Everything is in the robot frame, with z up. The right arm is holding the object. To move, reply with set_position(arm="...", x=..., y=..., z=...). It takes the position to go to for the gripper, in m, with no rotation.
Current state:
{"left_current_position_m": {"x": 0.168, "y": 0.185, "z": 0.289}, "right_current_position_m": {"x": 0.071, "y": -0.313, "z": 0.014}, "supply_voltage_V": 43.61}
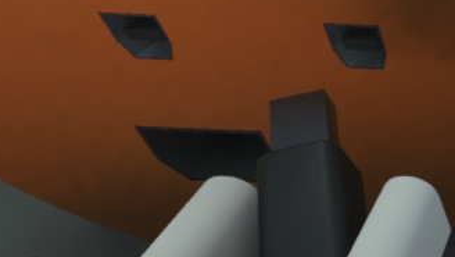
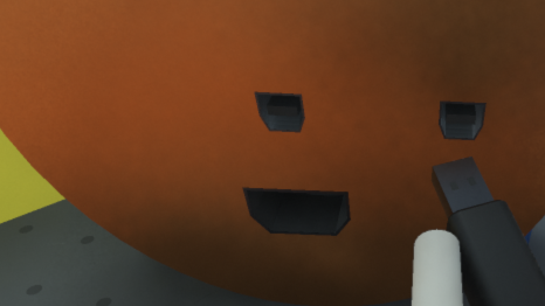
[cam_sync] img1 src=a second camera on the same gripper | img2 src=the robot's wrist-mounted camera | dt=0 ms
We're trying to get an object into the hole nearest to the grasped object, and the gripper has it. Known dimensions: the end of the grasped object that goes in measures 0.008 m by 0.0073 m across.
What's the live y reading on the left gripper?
0.185 m
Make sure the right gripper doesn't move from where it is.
set_position(arm="right", x=0.071, y=-0.313, z=0.014)
